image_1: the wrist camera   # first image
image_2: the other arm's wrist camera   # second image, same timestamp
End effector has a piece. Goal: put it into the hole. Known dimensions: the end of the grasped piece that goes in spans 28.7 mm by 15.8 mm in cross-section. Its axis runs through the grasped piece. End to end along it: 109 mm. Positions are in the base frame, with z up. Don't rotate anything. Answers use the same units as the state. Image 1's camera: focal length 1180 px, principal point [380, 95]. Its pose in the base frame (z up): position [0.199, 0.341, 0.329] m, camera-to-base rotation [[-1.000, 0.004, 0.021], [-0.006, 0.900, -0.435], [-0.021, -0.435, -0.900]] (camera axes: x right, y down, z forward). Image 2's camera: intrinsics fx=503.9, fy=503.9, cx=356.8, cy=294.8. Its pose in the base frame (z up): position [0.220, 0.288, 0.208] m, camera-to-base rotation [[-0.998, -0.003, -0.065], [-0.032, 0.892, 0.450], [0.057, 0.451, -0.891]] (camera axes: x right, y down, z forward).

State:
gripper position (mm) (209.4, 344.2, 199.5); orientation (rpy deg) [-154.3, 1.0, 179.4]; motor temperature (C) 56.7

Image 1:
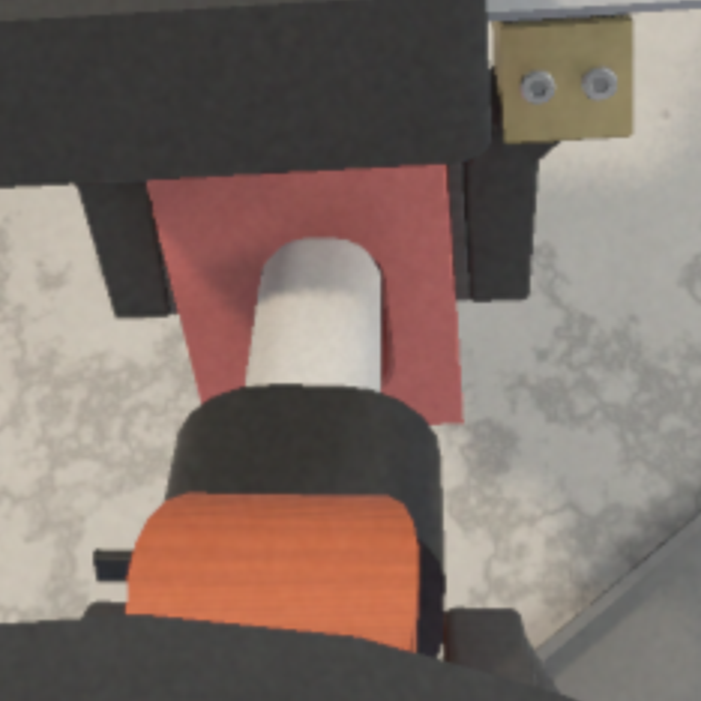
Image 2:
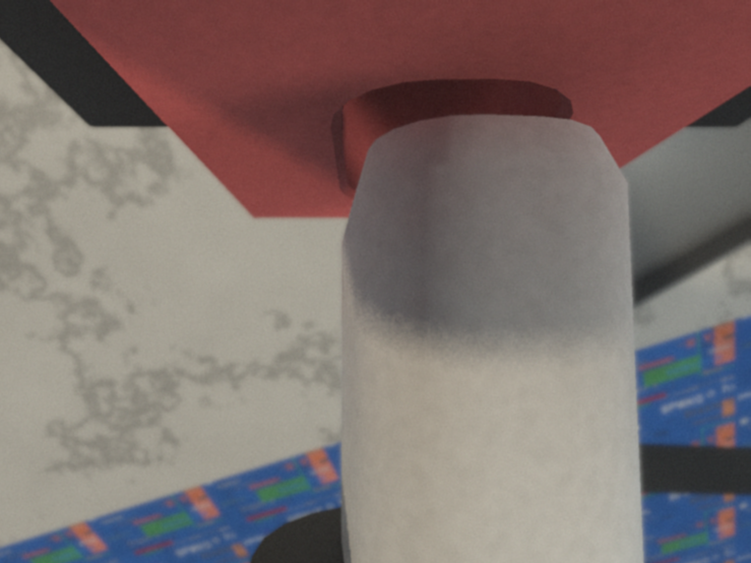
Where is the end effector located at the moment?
(209.4, 344.2, 199.5)

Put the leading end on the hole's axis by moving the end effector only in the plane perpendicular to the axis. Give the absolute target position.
(209.1, 347.8, 193.6)
